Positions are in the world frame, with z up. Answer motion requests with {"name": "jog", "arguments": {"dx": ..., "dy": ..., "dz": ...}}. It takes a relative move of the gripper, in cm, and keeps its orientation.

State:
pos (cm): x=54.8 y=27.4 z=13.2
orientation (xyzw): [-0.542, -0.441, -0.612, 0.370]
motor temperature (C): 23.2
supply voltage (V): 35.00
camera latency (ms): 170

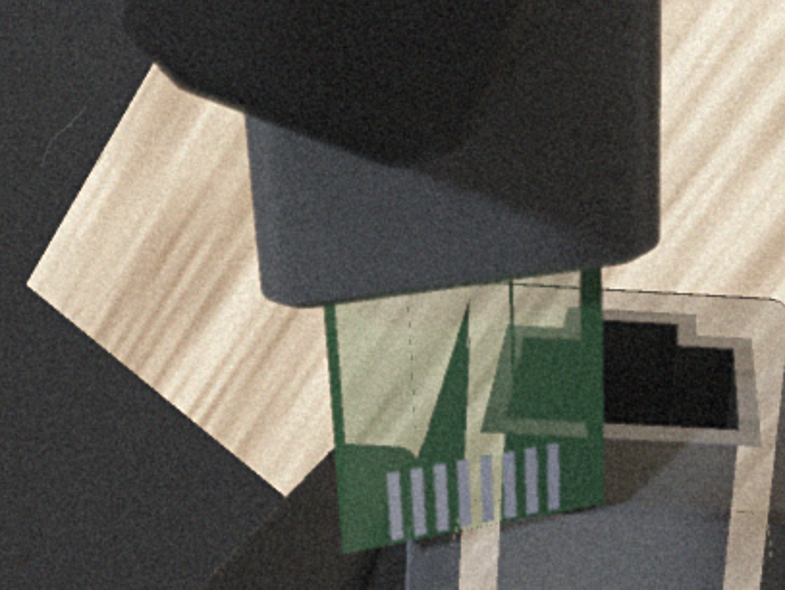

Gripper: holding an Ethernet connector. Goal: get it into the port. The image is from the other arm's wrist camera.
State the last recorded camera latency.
170 ms

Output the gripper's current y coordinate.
27.4
